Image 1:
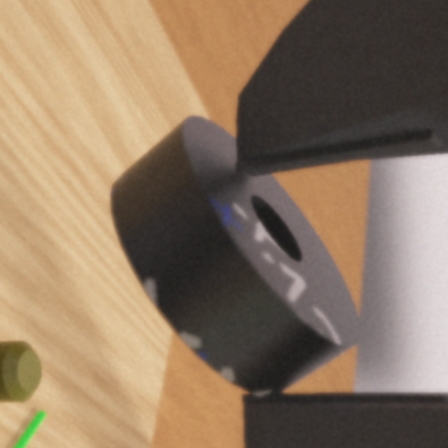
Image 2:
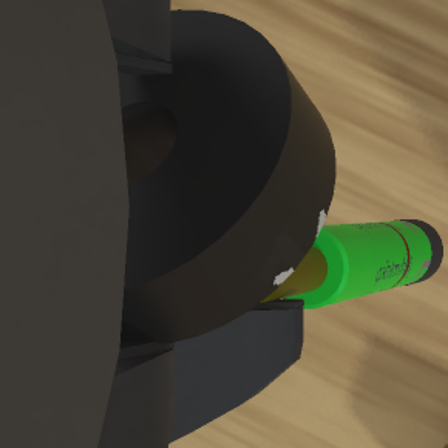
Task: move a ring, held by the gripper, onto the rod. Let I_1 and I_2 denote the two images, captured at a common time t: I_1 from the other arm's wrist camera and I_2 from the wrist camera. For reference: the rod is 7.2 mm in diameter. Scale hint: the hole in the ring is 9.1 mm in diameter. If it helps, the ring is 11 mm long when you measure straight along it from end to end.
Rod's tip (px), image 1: (30, 371)
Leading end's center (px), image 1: (203, 282)
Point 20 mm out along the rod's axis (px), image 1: (191, 367)
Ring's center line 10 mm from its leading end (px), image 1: (271, 231)
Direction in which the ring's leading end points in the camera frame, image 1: [-0.74, 0.54, 0.40]
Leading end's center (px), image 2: (189, 201)
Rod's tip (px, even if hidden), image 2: (190, 286)
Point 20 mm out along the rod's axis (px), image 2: (93, 302)
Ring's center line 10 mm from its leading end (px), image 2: (135, 146)
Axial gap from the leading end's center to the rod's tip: 18 mm
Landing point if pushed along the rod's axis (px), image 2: (263, 201)
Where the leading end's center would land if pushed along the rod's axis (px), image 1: (71, 291)

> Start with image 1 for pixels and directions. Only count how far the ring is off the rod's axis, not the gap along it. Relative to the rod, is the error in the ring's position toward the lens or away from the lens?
Away from the lens

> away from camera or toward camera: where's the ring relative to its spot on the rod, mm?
away from camera, 10 mm

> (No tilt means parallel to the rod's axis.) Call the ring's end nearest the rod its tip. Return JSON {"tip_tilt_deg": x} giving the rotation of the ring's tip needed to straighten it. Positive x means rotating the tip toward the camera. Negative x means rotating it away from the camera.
{"tip_tilt_deg": 3}

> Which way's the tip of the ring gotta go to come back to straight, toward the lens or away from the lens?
Toward

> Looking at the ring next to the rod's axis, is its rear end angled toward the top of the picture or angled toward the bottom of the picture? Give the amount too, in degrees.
Up, 30°

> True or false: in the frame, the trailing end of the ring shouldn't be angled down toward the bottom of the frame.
False

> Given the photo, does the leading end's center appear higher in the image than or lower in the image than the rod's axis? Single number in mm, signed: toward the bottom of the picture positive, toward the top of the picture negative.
-9

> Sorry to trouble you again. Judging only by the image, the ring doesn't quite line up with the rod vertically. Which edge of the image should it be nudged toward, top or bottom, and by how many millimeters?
Bottom, 9 mm

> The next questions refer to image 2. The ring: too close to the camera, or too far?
Too close

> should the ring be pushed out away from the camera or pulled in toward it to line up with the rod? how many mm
pushed out away from the camera, 10 mm
